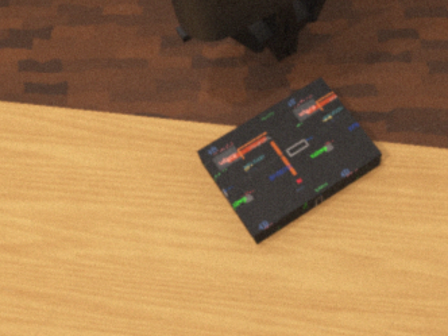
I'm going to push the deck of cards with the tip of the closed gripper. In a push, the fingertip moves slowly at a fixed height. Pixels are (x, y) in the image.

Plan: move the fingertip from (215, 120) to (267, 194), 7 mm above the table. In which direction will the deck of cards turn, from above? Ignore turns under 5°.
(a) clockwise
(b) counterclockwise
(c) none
b
